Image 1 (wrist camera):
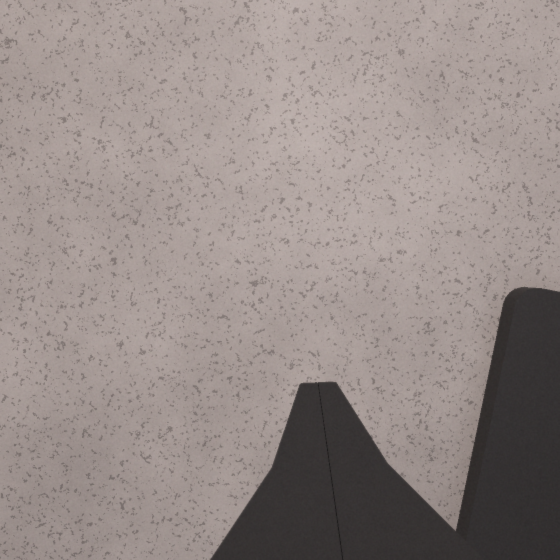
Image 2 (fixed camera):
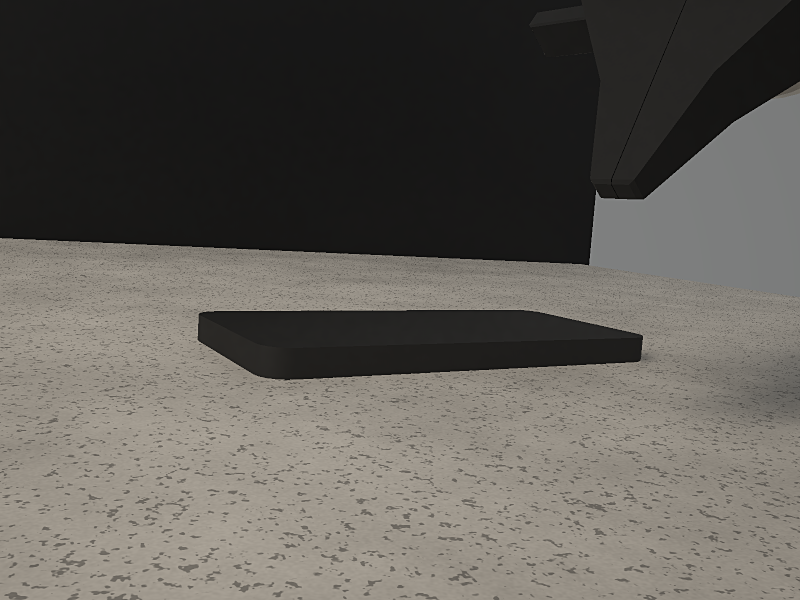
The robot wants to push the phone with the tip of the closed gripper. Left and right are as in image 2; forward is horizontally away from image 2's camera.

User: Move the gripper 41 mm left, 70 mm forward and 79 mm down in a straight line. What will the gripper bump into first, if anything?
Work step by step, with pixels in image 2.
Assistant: Path of the gripper's tip: [615, 191] to [398, 447]
Height above the table: 56 mm to -23 mm
After 79 mm, a finger hits the table at [441, 388].
Answer: The table
